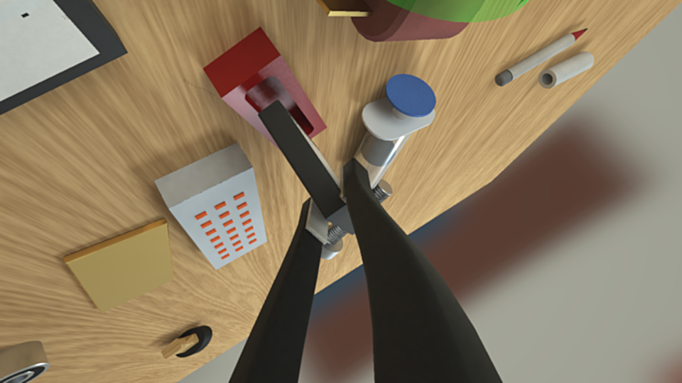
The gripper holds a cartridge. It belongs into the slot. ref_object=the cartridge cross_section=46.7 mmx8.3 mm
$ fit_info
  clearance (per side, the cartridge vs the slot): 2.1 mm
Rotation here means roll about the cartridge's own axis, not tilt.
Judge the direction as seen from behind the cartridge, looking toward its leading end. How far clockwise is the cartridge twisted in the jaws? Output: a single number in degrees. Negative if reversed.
14
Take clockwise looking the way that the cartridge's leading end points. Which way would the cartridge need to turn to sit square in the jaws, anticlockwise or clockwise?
anticlockwise
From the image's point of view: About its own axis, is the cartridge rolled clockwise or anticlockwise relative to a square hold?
clockwise
